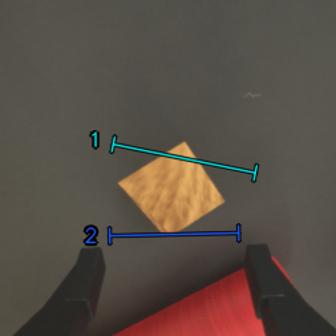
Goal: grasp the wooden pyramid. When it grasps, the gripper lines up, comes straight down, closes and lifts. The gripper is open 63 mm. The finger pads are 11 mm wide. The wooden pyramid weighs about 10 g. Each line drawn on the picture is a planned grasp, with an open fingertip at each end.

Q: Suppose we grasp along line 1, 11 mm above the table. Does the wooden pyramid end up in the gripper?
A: No.
